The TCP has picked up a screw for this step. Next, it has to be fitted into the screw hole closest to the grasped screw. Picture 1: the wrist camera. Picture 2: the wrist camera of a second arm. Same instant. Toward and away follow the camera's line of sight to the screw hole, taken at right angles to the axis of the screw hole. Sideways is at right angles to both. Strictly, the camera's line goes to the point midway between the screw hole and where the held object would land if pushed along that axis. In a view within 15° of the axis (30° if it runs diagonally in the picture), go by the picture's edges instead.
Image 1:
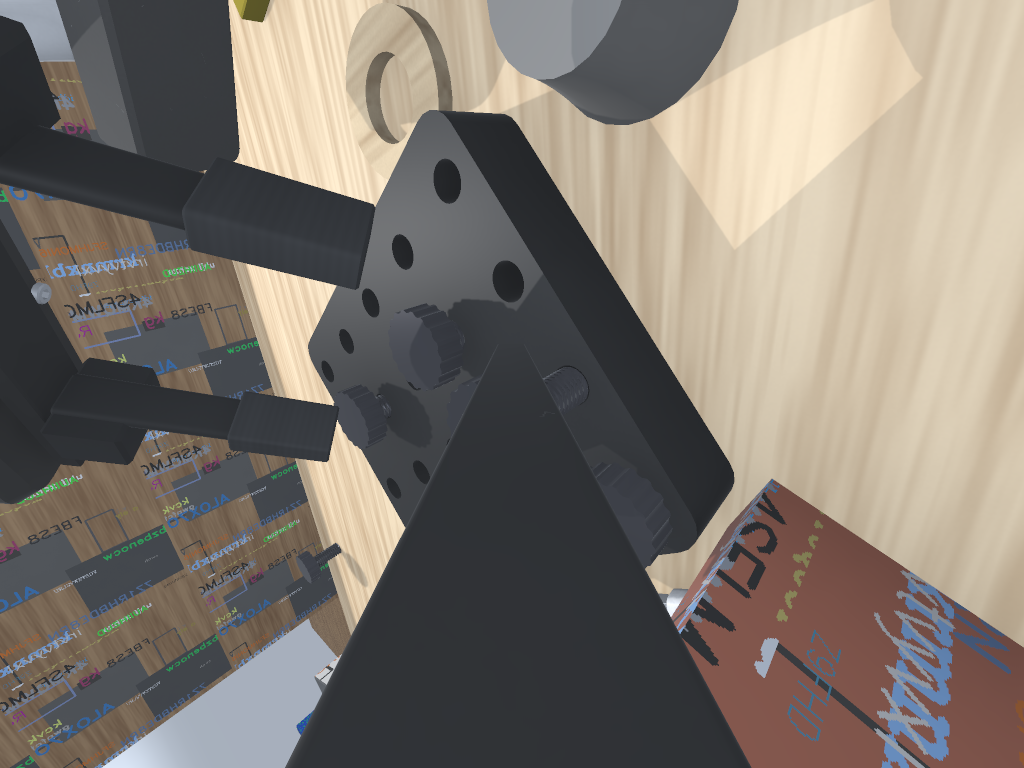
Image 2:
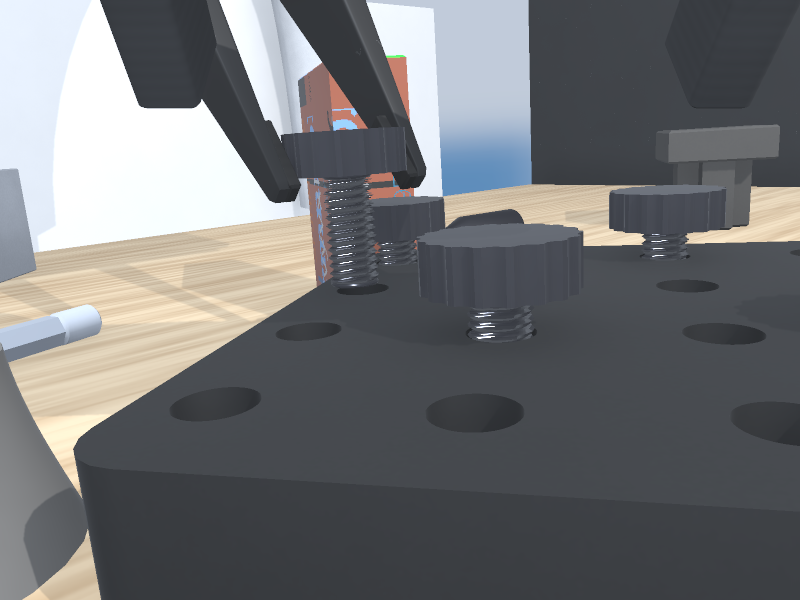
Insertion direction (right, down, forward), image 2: [0.06, 0.97, 0.23]
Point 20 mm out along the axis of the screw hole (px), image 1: (518, 417)
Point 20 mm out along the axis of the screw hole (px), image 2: (355, 190)
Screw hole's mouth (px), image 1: (570, 385)
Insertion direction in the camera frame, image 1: [0.67, -0.35, 0.66]

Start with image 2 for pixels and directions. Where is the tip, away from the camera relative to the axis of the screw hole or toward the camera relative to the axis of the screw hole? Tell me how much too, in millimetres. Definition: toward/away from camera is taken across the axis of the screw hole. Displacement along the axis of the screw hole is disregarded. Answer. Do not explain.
Away, 0.4 mm

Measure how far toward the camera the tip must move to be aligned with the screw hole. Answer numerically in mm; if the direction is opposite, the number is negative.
0.4
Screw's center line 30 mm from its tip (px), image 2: (343, 132)
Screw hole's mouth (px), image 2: (362, 289)
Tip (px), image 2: (355, 283)
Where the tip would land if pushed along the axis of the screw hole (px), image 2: (355, 289)
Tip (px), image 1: (572, 385)
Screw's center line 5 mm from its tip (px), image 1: (560, 392)
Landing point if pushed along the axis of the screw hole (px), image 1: (574, 383)
